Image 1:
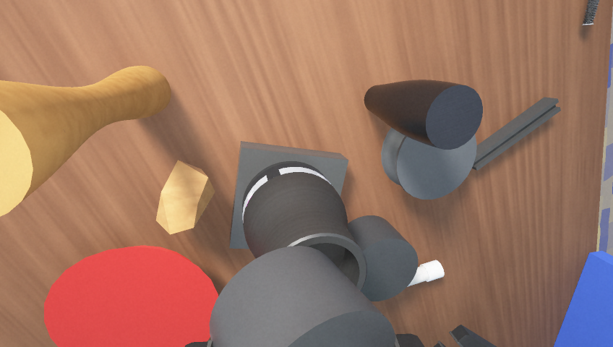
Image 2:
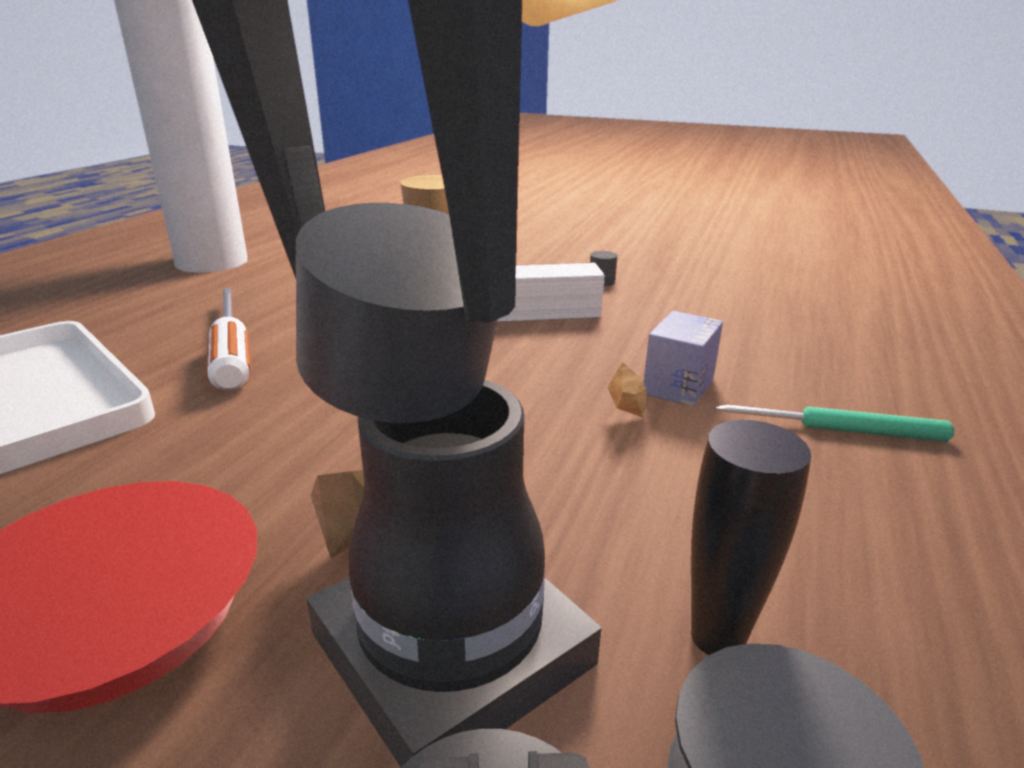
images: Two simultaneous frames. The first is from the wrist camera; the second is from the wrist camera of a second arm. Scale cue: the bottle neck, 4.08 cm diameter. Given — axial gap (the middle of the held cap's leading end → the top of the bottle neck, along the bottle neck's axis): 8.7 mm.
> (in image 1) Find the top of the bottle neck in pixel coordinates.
[318, 280]
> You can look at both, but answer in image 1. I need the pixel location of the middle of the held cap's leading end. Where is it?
[279, 305]
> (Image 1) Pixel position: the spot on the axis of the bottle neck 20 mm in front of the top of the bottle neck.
[334, 321]
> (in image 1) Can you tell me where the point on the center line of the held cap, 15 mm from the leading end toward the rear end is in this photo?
[298, 339]
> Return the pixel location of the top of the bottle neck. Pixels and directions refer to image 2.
[441, 410]
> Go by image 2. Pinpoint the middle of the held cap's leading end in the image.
[393, 359]
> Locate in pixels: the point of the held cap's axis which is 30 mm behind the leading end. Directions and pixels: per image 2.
[405, 255]
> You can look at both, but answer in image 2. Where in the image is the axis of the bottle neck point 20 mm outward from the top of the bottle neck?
[438, 336]
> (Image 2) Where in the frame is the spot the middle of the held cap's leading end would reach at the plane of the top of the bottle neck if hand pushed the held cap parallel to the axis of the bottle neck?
[396, 390]
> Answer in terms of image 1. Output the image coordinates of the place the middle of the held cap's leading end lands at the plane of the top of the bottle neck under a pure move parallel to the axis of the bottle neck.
[276, 288]
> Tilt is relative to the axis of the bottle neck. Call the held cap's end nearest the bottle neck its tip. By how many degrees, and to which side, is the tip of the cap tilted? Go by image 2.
9° to the left
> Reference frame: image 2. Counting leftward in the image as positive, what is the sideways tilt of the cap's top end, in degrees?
-9°
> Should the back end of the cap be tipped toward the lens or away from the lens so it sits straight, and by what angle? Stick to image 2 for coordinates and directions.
Away from the lens, 12°
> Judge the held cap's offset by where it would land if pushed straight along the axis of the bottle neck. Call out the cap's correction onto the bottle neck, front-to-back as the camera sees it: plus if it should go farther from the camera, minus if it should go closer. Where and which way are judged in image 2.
-12.3 mm
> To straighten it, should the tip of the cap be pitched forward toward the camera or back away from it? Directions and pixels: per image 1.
The tip should be pitched back away from the camera.
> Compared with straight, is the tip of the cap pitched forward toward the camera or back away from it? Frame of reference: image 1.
The tip is pitched forward toward the camera.
